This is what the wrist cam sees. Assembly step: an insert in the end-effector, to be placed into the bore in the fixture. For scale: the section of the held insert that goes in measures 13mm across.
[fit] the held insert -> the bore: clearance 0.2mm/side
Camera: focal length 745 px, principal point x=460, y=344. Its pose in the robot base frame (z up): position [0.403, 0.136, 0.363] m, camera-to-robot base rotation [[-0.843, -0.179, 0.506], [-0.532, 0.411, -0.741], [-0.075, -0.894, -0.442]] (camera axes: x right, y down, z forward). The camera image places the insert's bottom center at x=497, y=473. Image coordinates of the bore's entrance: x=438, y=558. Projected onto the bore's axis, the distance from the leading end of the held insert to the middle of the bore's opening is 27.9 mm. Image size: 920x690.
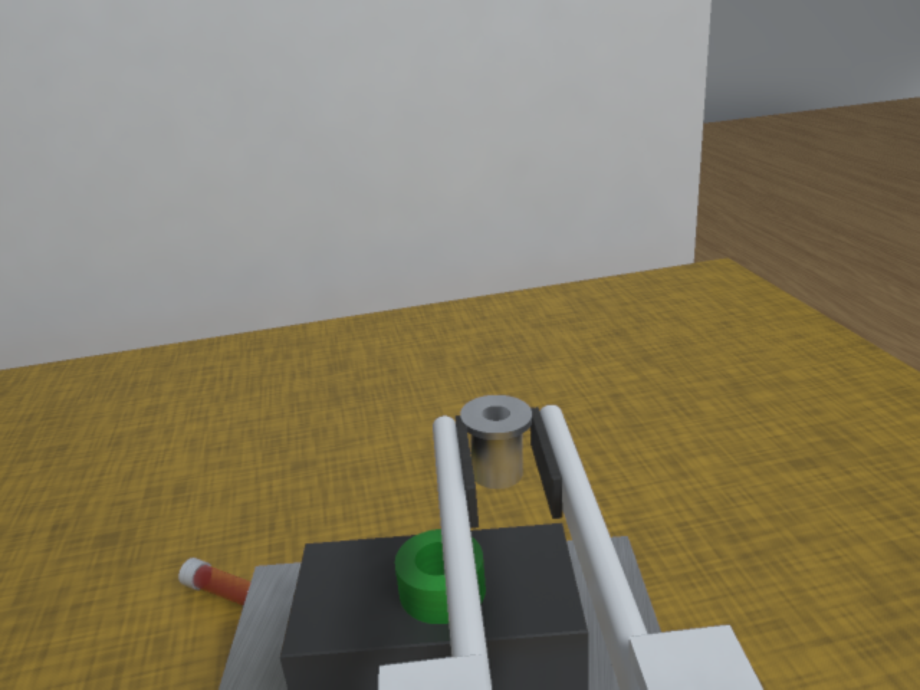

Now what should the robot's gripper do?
Tilt the insert's tail end 2° left, pivoting on its bottom. Move the insert 17 mm left and 2 mm away from the camera. Then guide it straight in.
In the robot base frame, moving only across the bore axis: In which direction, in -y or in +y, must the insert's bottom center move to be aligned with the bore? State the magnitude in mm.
+y, 8 mm
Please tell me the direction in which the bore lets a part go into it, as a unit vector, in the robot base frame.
[0.00, 0.00, -1.00]
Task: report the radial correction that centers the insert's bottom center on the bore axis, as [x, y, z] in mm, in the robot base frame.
[15.3, 8.4, 0.0]
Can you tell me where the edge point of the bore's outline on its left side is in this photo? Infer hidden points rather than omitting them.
x=414, y=560
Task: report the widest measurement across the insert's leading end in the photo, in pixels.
51 px
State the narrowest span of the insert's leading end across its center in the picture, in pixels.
30 px
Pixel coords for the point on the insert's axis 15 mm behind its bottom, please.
x=496, y=423
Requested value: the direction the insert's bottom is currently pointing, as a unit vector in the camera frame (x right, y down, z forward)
[0.04, 0.89, 0.45]
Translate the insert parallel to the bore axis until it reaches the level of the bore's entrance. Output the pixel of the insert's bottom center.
x=502, y=557
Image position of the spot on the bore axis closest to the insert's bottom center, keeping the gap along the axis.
x=429, y=475
